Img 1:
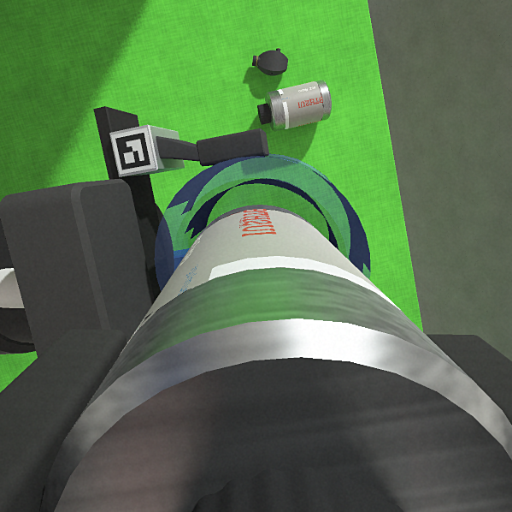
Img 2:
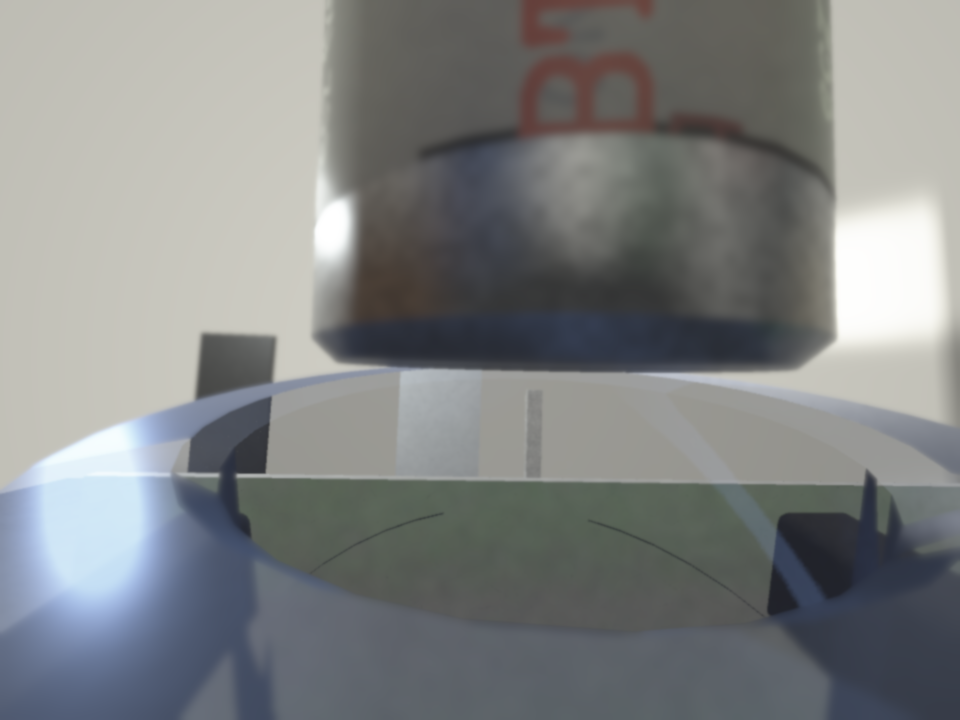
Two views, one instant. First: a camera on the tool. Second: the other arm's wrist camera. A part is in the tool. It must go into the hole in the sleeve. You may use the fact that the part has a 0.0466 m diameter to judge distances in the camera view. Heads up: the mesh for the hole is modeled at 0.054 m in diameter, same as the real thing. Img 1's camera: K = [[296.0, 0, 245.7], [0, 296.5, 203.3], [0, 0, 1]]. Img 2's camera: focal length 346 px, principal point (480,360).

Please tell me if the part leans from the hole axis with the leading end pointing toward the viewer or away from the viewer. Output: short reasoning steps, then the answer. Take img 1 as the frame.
Leading end at (259,276)
50 mm back along its center line: (273,401)
If it were straight, that would be at (222,399)
The difference has a component of 13.5 px toward the viewer
At about 5.7 px/mm, that's 13.5 / 5.7 = 2.4 mm
Its back end leans asin(2.4 / 50) = 3° that way, so its leading end points away from the viewer
Final answer: away
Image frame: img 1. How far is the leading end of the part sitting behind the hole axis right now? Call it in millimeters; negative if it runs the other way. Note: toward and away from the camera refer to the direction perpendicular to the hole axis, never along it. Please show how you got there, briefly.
Img 1: leading end at (259,276), hole at (256,265)
Img 2: leading end at (540,368), hole at (521,399)
Let g be the gap along the axis, d the offset away from img 1's camera, and s the offset to the right in img 1
s ≈ 1.8 mm
In img 1 it looks 2.7 mm out along the axis: 0.36 g + 0.93 d - 0.02 s = 2.7
In img 2 it looks 3.5 mm out along the axis: 0.98 g - 0.07 d + 0.21 s = 3.5
Solving: g = 3.3 mm, d = 1.7 mm
Final answer: 1.7
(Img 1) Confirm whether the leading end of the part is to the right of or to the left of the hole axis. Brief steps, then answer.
Leading end at (259,276), hole at (256,265)
Gap along the axis ≈ 3.4 mm
Pushed straight in, it lands at (260,272)
Its miss has a component of 5.5 px to the right
Scale that way ≈ 3.05 px/mm
Offset = 5.5 / 3.05 = 1.8 mm
Final answer: right
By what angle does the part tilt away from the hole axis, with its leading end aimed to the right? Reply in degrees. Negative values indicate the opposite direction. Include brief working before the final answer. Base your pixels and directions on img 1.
Leading end at (259,276)
50 mm back along its center line: (273,401)
If it were straight, that would be at (222,399)
The difference has a component of 48.6 px to the right
At about 6.67 px/mm, that's 48.6 / 6.67 = 7.3 mm
Its back end leans asin(7.3 / 50) = 8° that way, so its leading end points to the left
Final answer: -8
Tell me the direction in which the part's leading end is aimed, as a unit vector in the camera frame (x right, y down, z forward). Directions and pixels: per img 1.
[0.00, -0.14, 0.99]
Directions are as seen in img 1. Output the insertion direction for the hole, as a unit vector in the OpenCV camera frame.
[0.15, -0.14, 0.98]
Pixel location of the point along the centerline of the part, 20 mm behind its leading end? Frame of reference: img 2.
(543,194)
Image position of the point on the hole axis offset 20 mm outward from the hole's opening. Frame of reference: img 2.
(523,211)
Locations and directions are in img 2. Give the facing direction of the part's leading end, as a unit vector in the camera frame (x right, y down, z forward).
[-0.02, 1.00, -0.05]
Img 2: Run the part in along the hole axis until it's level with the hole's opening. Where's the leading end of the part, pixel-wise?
(540,397)
